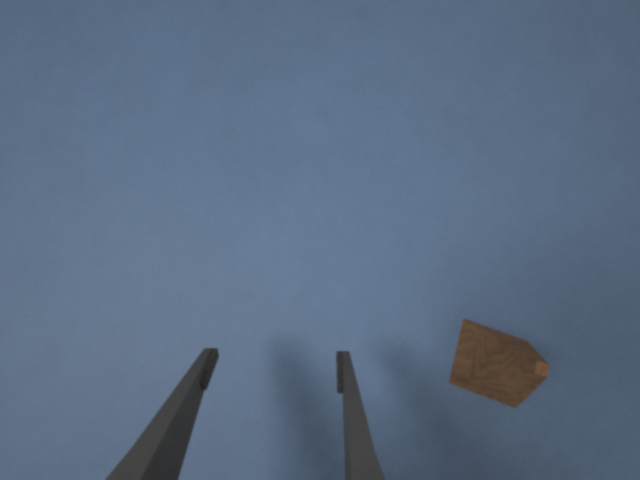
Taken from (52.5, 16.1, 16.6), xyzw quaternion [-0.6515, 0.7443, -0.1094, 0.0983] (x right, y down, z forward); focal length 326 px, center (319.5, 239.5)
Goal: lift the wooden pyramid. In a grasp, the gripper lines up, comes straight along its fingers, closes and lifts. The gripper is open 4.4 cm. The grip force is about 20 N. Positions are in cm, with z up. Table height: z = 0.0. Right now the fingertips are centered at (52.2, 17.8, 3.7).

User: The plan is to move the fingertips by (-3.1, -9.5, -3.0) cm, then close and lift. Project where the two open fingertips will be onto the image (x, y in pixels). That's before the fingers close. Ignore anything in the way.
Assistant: (456, 392) and (556, 394)

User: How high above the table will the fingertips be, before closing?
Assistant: 0.7 cm

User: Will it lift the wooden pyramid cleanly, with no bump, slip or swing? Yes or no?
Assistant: No
